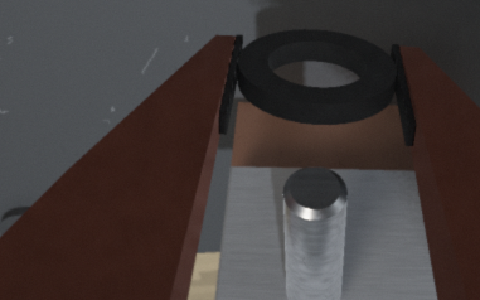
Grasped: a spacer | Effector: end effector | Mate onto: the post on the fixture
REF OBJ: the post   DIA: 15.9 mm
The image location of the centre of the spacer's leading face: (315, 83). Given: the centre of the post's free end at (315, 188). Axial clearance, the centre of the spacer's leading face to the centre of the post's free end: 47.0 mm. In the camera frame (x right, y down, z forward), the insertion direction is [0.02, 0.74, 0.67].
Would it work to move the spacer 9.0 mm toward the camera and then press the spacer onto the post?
Not yet. That move goes the wrong way. Swing the spacer's back end 3.1° left and 17.9° toward the camera, pivoting on its leading end. Move the spacer 9.0 mm away from the camera. Then guide it straight on.
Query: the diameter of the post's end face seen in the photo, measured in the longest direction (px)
50 px
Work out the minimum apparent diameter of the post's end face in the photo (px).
42 px
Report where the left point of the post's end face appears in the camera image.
(290, 187)
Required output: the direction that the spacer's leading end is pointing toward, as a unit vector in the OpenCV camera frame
[-0.05, 0.91, 0.42]
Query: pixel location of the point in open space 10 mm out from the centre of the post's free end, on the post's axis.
(315, 163)
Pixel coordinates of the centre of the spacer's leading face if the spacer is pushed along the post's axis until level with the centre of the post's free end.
(313, 219)
